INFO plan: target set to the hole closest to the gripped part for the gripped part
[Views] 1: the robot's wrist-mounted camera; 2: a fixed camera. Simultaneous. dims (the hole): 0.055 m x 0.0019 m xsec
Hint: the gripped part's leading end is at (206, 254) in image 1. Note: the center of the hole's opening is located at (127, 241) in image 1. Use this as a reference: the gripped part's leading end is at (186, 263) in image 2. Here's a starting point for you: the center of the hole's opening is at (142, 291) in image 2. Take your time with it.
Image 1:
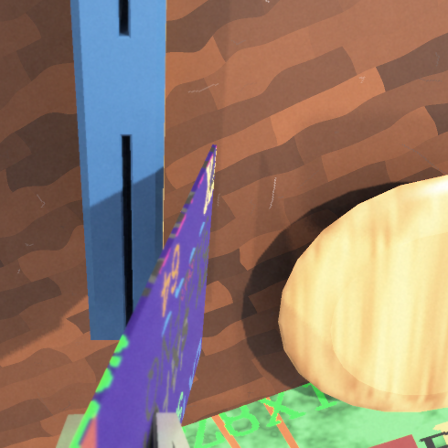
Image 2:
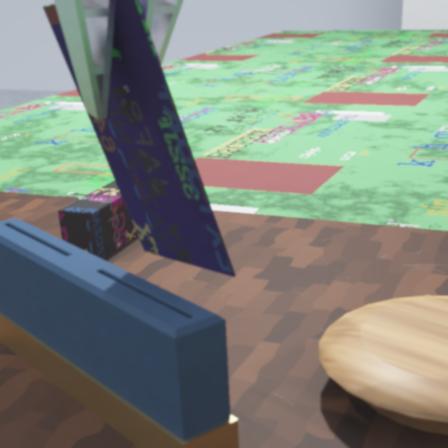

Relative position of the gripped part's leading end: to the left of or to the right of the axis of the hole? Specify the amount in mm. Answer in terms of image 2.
Right, 15.6 mm

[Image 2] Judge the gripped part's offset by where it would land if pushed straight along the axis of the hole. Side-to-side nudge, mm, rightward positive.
-15.6 mm

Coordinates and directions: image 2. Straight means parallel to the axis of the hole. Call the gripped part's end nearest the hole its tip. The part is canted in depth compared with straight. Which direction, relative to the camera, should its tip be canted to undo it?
Toward the camera

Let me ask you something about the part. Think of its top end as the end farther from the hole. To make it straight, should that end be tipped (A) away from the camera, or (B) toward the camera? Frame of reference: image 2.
A

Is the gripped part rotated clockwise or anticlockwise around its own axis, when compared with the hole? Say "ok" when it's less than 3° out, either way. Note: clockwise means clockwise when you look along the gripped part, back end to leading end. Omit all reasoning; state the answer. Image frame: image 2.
ok

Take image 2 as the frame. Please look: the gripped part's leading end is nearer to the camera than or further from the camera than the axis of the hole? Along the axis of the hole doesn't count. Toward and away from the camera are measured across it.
Further

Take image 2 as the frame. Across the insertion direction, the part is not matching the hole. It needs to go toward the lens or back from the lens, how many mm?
Toward the lens, 9.6 mm.

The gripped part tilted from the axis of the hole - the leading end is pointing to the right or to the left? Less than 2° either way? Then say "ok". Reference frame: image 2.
Right

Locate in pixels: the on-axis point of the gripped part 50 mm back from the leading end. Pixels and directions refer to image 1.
(156, 406)

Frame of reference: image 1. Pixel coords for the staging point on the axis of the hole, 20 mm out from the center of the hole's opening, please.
(126, 295)

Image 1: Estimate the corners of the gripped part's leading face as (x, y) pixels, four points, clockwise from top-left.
(212, 150), (216, 150), (201, 345), (198, 344)

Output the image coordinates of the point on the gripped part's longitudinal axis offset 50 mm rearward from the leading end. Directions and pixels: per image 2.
(131, 120)

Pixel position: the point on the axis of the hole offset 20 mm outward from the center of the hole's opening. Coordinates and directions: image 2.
(135, 232)

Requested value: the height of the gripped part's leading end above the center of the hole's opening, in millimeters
4.9 mm

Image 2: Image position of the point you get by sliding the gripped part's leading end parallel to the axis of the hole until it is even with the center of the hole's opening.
(187, 277)

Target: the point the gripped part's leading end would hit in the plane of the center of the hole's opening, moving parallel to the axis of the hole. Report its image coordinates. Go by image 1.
(204, 242)

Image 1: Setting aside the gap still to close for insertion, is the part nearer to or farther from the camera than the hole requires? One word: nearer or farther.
farther

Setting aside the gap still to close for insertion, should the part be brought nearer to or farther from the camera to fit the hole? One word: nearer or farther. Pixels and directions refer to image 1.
nearer
